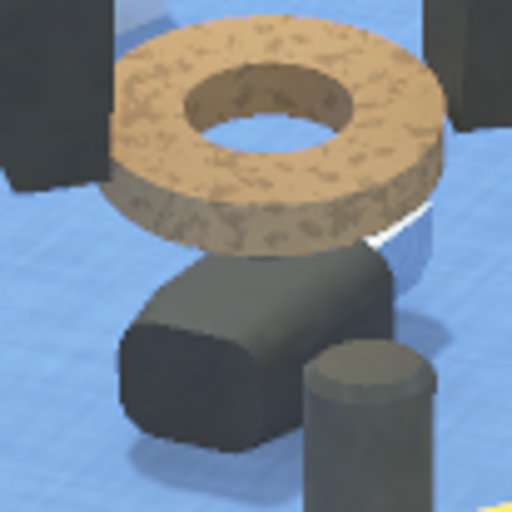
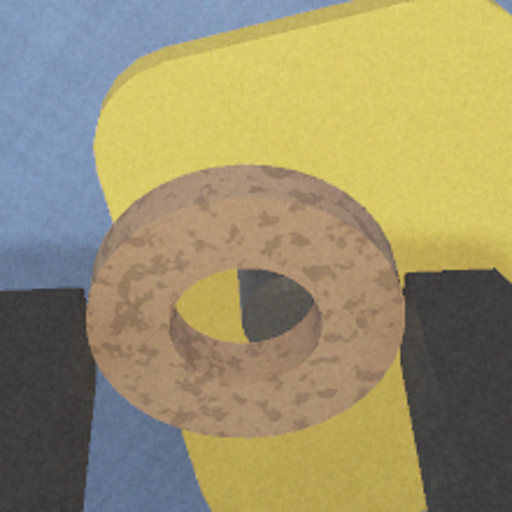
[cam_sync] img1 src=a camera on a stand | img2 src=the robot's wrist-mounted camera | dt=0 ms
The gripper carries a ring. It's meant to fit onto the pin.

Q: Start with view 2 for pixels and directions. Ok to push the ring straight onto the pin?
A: Not yet. Swing the ring's back end 2° right and 10° towards the camera, pivoting on its leading end. Move the ring 3 mm right and 11 mm away from the camera. Then slide it straight on.
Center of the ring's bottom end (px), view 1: [269, 161]
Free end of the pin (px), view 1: [369, 362]
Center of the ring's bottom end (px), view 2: [244, 288]
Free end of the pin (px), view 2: [290, 324]
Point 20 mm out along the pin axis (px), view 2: [314, 471]
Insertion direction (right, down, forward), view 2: [-0.04, -0.40, 0.92]
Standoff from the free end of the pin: 11 mm
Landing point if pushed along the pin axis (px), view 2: [238, 224]
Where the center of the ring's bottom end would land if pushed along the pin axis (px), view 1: [269, 306]
